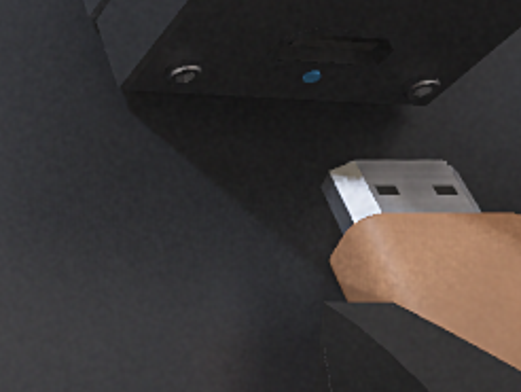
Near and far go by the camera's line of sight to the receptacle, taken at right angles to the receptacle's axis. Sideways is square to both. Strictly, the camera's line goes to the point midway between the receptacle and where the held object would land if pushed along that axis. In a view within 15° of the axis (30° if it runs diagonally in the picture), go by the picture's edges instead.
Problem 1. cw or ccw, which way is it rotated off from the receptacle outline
ccw
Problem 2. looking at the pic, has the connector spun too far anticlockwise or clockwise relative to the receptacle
anticlockwise
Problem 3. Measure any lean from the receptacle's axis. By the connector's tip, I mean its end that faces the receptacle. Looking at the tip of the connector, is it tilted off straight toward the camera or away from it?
Away
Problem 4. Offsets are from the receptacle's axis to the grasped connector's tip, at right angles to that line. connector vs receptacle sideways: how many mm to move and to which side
0.6 mm, right
